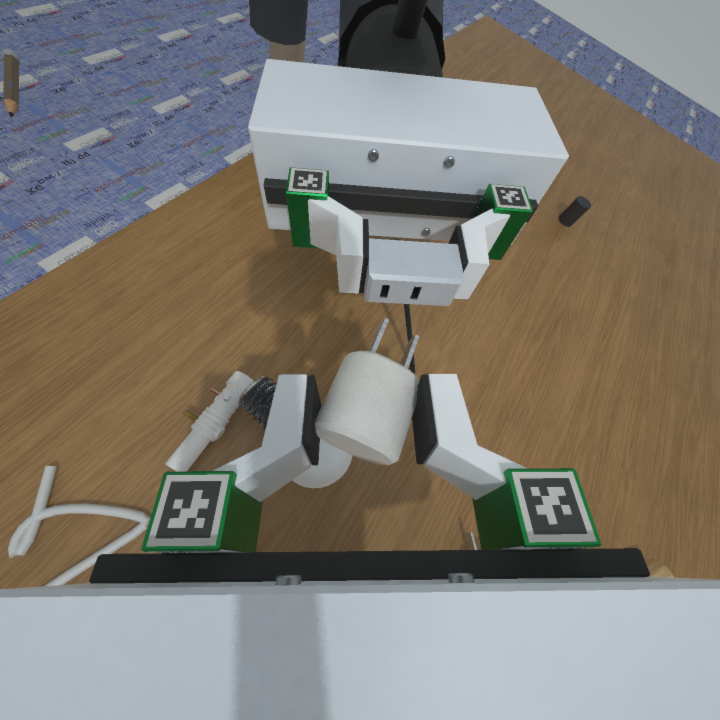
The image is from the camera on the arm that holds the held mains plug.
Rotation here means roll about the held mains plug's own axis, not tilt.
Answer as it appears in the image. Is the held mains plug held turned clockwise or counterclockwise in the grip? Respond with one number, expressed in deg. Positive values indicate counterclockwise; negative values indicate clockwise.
-19
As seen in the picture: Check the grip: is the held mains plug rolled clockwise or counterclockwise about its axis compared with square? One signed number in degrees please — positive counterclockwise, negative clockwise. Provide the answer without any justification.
-19
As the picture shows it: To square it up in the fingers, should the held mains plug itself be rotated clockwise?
No
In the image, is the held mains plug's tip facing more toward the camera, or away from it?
Away
